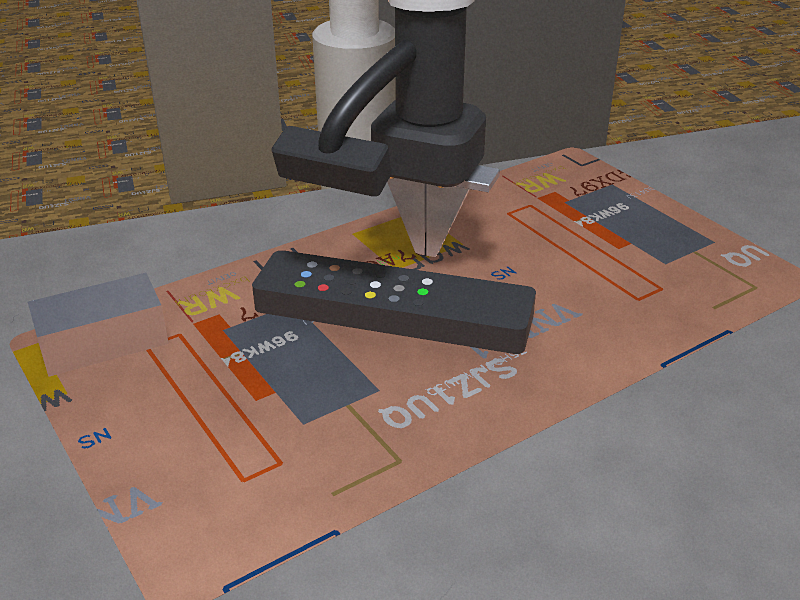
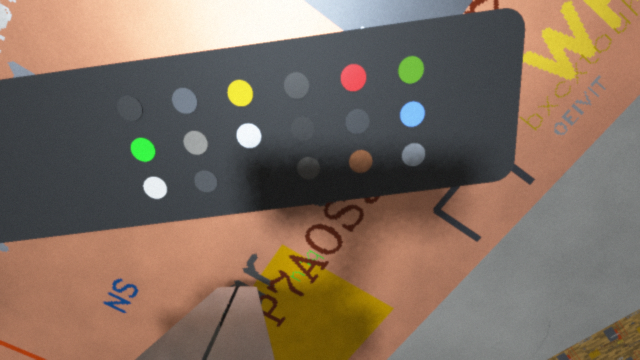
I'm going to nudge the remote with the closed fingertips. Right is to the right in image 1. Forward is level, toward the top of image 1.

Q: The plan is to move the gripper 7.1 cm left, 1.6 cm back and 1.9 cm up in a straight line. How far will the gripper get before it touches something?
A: All the way
